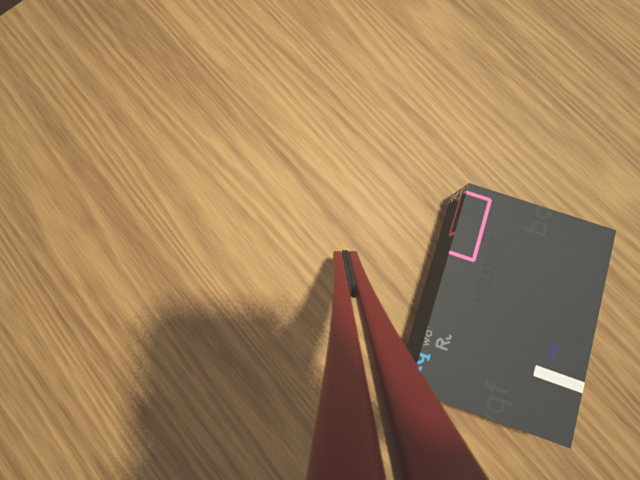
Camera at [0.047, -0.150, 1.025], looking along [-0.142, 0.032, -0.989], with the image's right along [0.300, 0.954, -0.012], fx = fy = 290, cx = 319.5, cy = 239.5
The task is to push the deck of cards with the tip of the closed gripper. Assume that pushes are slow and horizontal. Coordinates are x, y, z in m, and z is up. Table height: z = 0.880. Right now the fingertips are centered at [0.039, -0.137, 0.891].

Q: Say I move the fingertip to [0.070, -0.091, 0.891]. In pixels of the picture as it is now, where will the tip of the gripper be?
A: [461, 290]

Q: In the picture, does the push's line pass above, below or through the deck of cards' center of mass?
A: Through it

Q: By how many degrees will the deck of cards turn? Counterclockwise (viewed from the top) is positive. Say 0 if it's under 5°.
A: 0
